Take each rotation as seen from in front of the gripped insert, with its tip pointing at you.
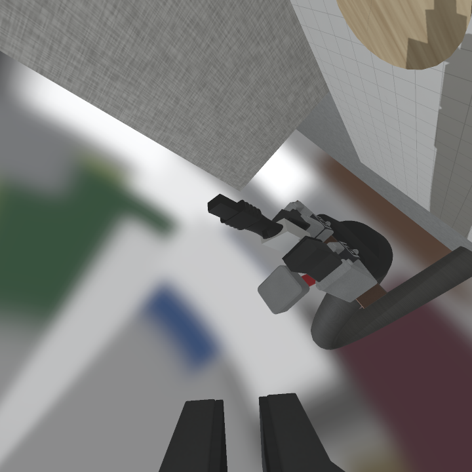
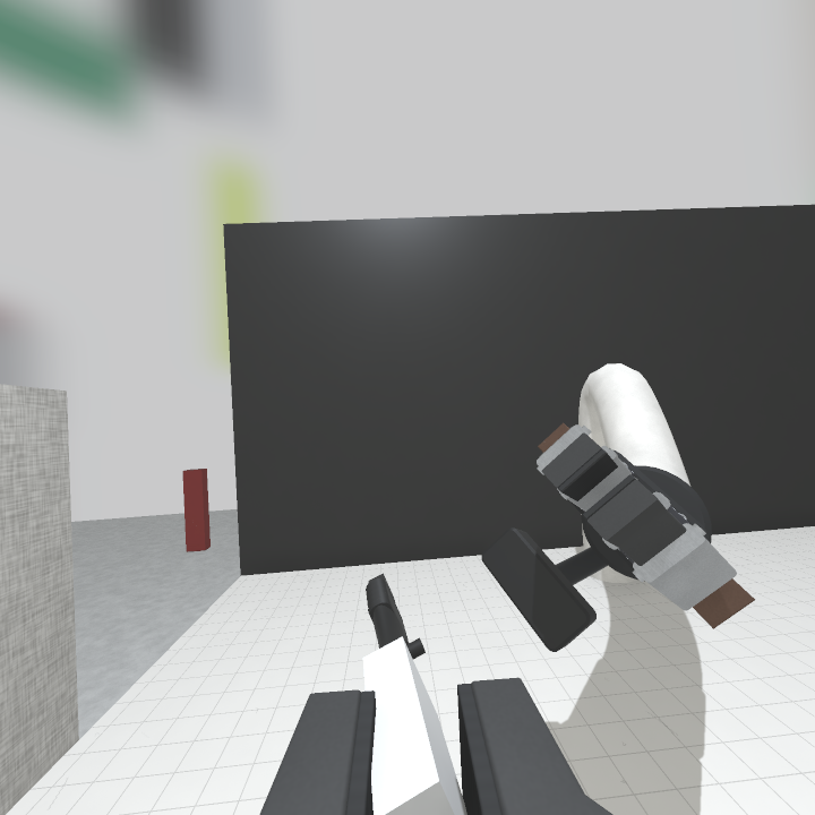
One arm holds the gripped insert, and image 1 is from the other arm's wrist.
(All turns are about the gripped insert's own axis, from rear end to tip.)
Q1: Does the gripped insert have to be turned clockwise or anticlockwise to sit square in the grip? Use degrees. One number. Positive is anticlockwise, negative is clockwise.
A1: +20
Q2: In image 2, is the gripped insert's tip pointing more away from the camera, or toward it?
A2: Away
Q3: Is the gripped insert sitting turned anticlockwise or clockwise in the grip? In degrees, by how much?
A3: 20° clockwise
